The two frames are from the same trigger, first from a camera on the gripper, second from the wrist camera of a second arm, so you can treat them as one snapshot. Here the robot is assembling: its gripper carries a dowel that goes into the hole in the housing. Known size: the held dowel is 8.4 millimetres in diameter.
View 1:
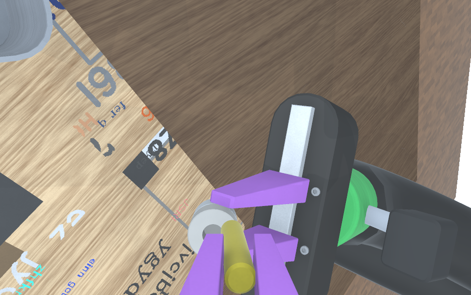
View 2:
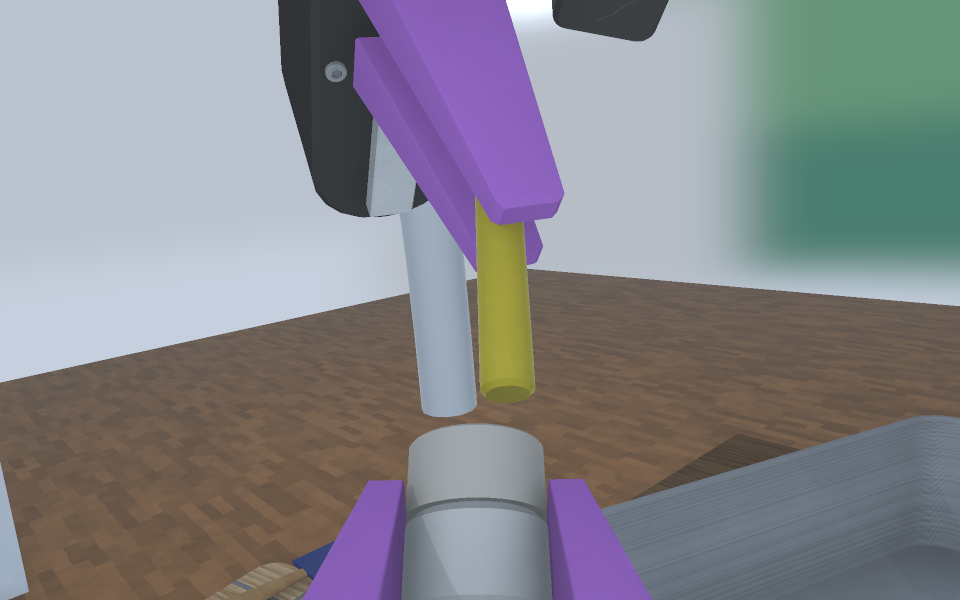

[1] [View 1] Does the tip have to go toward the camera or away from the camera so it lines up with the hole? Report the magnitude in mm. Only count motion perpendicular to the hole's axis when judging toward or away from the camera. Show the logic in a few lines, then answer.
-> View 1: tip at x=231, y=230, hole at x=213, y=234
View 2: tip at x=508, y=394, hole at x=476, y=449
Let g be the gap along the axis, d the offset away from view 1's camera, and s the offset to the right in view 1
s ≈ 7.1 mm
In view 1 it looks -2.5 mm out along the axis: 0.29 g + 0.95 d - 0.08 s = -2.5
In view 2 it looks 8.0 mm out along the axis: 0.93 g + 0.05 d + 0.37 s = 8.0
Solving: g = 6.0 mm, d = -3.9 mm
Final answer: 3.9 mm away
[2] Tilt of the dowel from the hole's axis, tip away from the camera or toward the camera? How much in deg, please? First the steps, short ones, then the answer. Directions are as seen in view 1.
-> If it were straight, the dowel would be seen about 16° from end-on
It's seen about 18° from end-on
Its rear end leans 18 - 16 = 2° away from the camera, so its tip points toward the camera
Final answer: 2 deg toward
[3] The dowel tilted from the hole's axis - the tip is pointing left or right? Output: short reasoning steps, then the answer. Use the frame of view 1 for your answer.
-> Tip at x=231, y=230
30 mm back along its center line: x=237, y=262
If it were straight, that would be at x=233, y=259
The difference has a component of 4.5 px right
At about 3.43 px/mm, that's 4.5 / 3.43 = 1.3 mm
Its rear end leans asin(1.3 / 30) = 2° that way, so its tip points left
Final answer: left
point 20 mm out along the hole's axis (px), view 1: x=210, y=252
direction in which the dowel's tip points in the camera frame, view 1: [-0.07, -0.07, 1.00]
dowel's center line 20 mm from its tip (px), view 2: x=502, y=282
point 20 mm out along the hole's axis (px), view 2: x=475, y=336
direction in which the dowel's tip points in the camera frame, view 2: [0.02, 0.86, -0.52]
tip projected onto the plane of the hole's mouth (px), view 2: x=509, y=432
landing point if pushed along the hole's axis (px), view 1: x=231, y=225
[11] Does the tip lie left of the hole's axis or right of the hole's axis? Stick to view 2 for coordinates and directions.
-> right
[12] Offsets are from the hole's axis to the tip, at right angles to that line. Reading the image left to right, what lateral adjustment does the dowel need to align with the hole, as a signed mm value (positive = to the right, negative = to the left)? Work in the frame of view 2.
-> -5.0 mm
